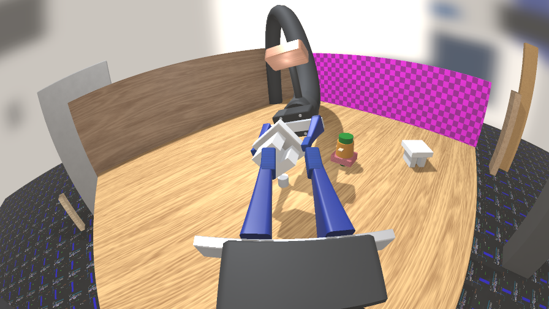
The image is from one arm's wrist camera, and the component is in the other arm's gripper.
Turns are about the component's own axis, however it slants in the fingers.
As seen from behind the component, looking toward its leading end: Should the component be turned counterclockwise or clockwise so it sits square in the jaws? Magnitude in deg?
28° counterclockwise
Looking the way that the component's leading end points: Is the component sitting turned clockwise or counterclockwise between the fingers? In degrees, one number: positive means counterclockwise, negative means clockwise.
-28
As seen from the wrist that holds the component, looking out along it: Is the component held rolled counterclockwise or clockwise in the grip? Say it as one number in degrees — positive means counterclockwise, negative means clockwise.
-28
